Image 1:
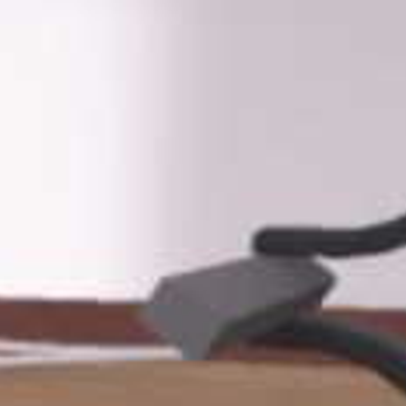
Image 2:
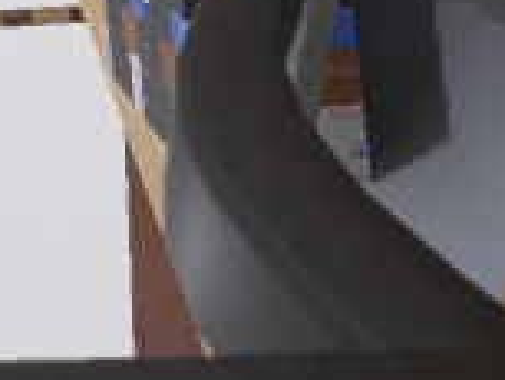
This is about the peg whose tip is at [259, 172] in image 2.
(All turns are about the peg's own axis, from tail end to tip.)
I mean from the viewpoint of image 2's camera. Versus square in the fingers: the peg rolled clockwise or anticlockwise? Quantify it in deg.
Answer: Anticlockwise, 31°
